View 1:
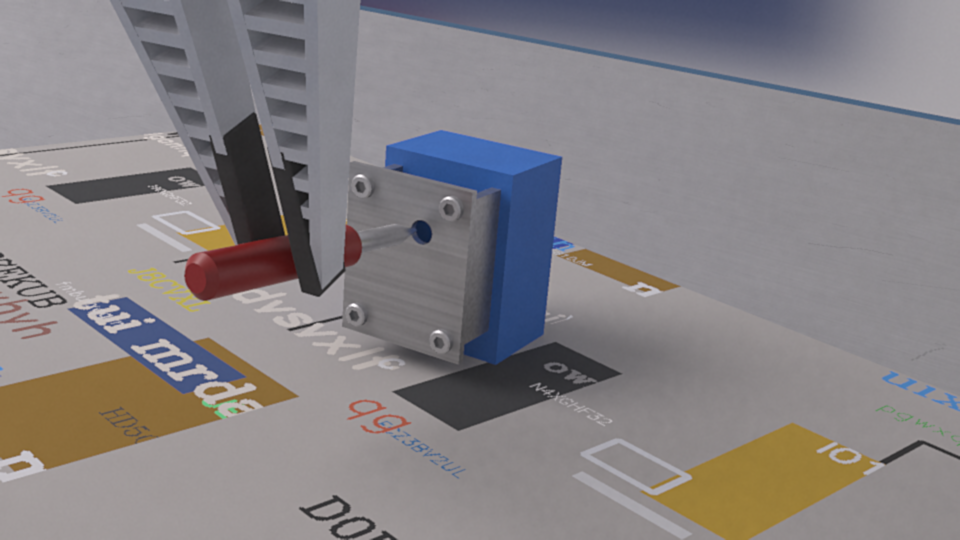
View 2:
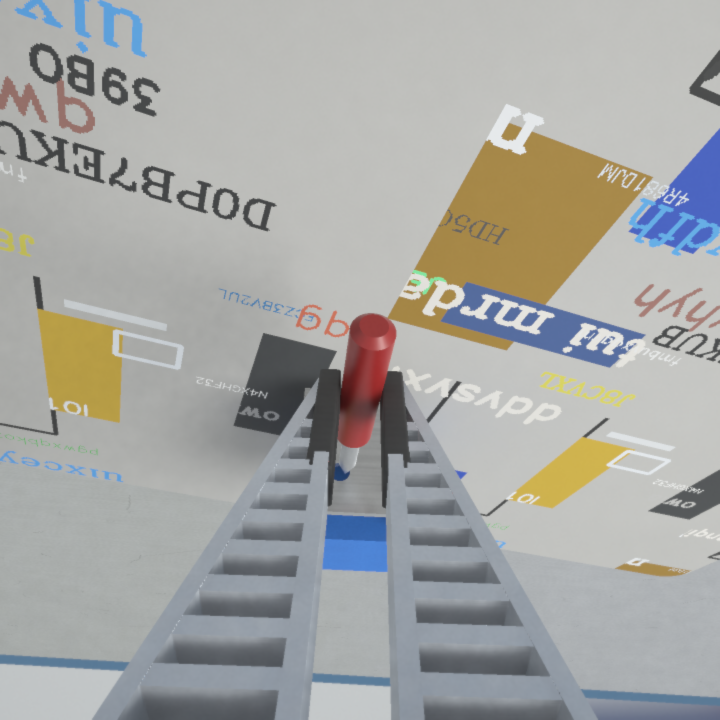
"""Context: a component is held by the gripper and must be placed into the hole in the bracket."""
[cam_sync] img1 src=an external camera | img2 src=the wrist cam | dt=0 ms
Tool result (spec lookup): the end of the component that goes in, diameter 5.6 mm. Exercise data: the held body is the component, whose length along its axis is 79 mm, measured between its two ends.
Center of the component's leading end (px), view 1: (415, 230)
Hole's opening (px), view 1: (421, 232)
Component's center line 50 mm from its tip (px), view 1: (287, 258)
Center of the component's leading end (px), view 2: (345, 472)
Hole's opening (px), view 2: (339, 471)
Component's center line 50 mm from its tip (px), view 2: (360, 394)
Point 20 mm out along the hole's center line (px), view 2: (341, 440)
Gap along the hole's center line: 0 mm
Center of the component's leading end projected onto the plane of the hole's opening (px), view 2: (345, 472)
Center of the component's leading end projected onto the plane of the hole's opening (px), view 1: (415, 230)

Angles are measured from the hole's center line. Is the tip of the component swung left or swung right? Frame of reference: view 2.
It's swung left.

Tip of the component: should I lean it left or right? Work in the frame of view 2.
Right.

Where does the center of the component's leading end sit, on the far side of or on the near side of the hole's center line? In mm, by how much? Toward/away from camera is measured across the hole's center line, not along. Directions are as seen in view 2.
0 mm

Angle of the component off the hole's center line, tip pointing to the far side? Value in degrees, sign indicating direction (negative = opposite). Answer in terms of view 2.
+5
